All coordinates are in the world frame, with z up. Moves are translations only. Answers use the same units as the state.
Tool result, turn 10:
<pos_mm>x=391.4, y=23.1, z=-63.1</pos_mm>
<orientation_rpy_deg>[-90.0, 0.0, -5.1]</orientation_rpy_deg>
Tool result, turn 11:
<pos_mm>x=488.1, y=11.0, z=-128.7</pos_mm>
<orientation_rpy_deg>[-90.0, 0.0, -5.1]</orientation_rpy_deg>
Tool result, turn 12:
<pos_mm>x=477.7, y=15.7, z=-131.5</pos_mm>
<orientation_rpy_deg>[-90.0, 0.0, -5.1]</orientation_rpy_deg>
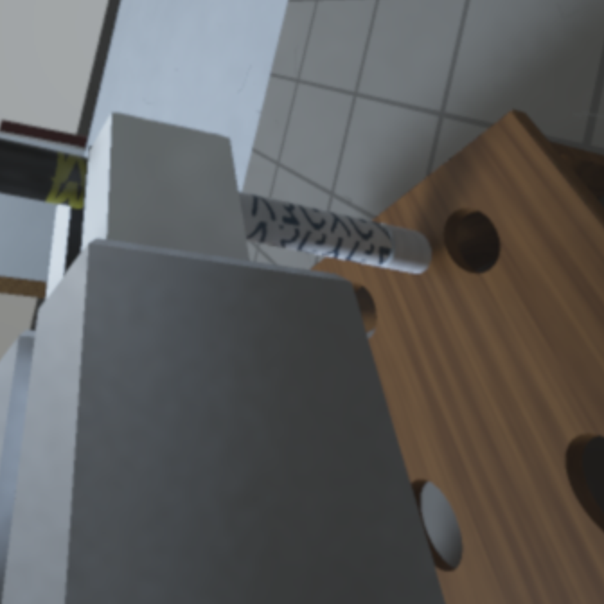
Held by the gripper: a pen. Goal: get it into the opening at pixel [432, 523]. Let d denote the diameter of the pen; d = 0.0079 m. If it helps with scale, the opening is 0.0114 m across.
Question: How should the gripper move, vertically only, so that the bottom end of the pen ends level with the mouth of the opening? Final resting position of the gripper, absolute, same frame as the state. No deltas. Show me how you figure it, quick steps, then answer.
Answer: Now at x=477.7, y=15.7, z=-131.5
Move by x=0.0, y=0.0, z=-1.7
x: 477.7 + 0.0 = 477.7
y: 15.7 + 0.0 = 15.7
z: -131.5 - 1.7 = -133.2
So: x=477.7, y=15.7, z=-133.2

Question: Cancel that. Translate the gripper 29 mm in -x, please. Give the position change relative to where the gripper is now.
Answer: x=-29.0, y=0.0, z=0.0
